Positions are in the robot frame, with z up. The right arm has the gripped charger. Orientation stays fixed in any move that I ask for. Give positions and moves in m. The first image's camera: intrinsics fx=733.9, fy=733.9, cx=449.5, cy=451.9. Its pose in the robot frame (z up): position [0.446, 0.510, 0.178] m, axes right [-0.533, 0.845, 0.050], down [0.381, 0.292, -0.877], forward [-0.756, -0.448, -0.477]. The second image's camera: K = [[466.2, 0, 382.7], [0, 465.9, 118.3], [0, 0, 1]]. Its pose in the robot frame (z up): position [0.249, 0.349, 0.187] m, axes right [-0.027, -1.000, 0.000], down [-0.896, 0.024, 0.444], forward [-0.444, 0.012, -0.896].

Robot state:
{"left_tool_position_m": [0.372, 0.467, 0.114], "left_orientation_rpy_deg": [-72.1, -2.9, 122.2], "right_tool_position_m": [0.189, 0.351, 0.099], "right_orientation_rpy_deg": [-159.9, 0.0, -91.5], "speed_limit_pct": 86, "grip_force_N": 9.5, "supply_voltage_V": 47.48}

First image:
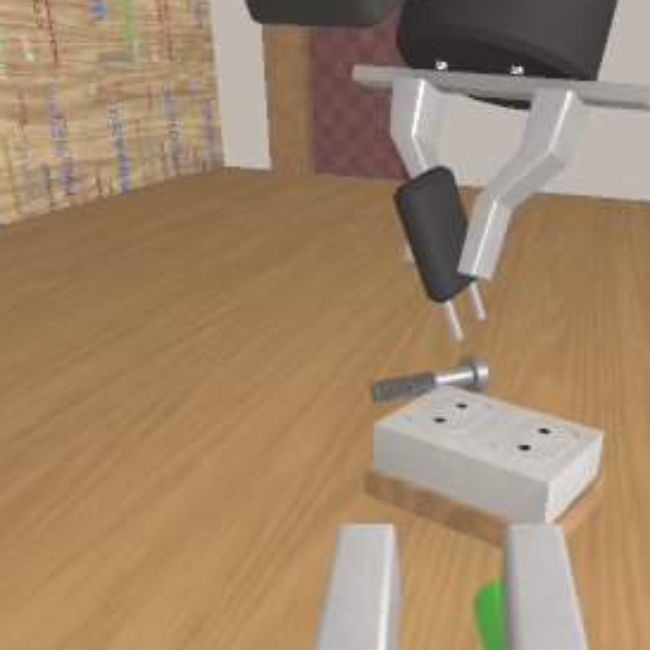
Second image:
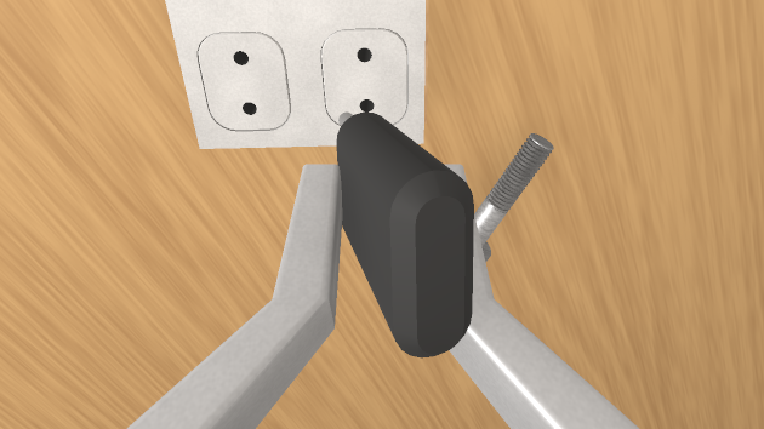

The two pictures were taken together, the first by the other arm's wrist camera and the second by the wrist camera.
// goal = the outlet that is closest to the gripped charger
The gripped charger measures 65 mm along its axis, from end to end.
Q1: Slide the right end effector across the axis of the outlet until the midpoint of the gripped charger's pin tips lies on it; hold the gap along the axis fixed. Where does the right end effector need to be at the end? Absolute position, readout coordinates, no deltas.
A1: [0.195, 0.347, 0.099]
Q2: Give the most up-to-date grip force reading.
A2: 9.5 N
